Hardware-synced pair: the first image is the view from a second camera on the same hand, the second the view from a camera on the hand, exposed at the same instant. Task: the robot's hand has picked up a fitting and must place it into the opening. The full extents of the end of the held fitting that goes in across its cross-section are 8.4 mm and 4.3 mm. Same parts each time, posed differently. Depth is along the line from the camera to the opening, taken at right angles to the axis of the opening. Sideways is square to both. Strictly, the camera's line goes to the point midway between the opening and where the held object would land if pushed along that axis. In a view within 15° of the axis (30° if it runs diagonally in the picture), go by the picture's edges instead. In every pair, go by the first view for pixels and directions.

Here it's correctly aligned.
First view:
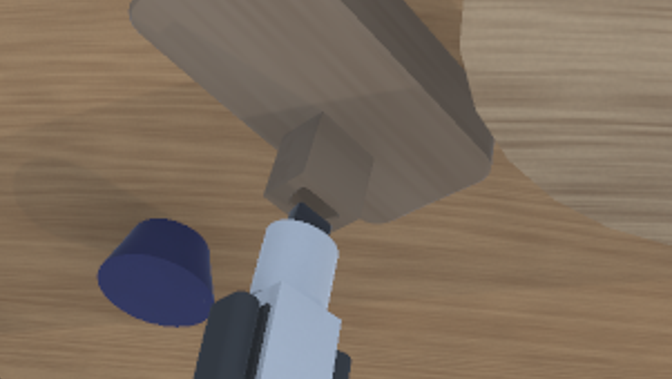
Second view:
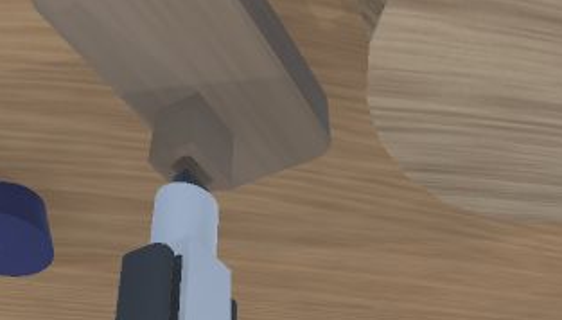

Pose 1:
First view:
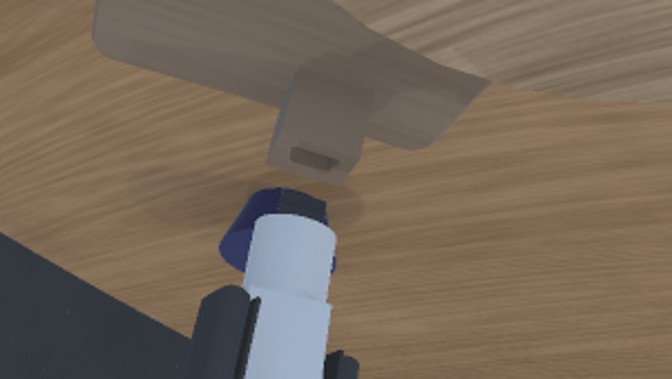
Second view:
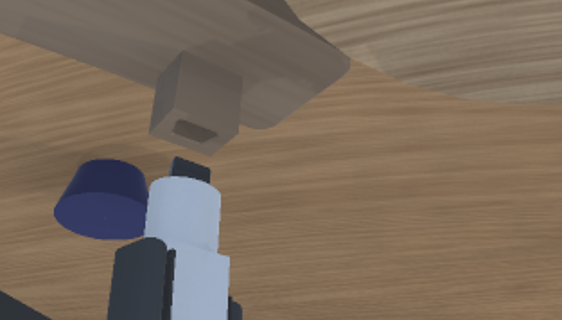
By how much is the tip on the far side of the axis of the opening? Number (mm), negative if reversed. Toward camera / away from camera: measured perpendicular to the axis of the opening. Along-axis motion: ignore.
0
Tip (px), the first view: (302, 200)
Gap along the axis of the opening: 8 mm

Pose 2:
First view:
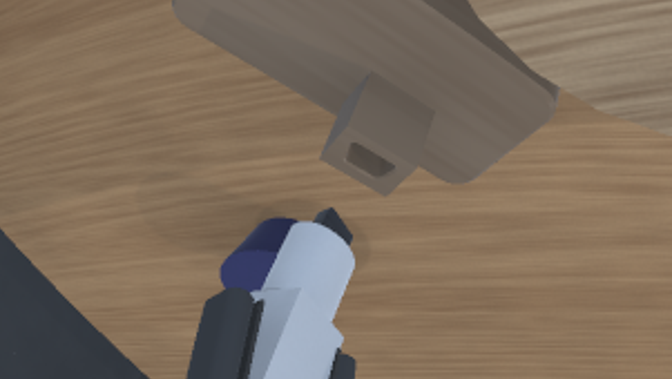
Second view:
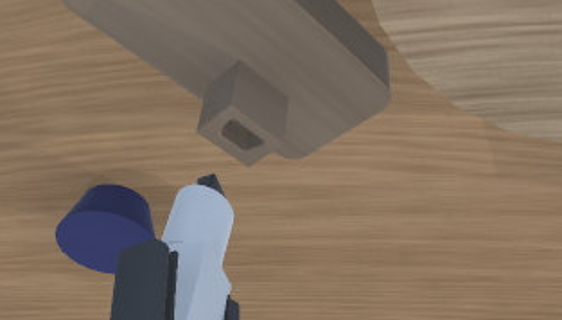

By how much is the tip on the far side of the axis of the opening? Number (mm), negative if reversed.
7
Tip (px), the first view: (334, 223)
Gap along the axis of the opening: 10 mm

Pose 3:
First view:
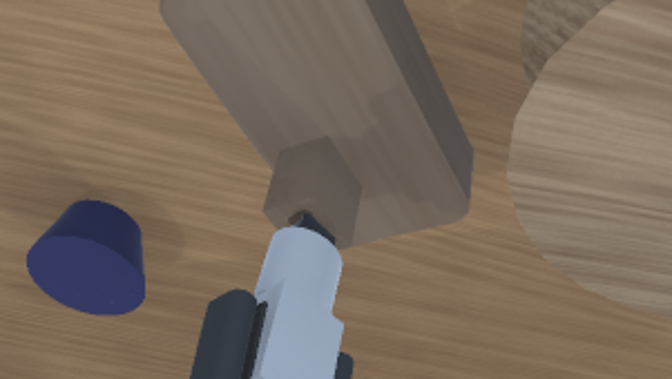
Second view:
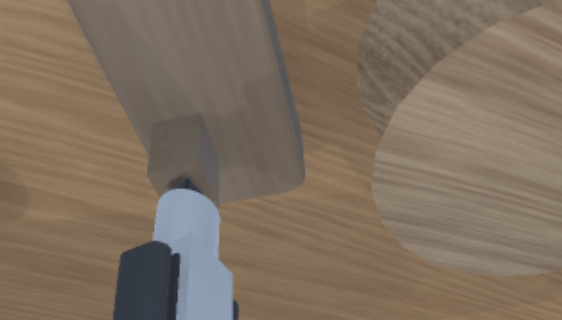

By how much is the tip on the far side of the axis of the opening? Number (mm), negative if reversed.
-1
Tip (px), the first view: (314, 230)
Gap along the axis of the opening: 1 mm
